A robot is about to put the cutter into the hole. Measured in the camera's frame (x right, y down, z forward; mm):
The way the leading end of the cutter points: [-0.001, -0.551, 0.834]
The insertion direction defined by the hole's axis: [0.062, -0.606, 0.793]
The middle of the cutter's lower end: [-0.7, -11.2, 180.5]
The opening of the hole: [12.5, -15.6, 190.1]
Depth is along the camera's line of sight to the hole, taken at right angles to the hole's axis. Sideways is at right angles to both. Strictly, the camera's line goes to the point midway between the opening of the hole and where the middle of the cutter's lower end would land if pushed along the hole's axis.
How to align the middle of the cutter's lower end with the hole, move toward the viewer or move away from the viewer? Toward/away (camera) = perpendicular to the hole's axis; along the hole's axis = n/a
away
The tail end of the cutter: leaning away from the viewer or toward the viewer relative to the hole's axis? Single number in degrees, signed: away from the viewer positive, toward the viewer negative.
-4
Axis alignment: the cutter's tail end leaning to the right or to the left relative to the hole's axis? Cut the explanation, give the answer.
right
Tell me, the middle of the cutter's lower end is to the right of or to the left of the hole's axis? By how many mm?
left, 12.6 mm
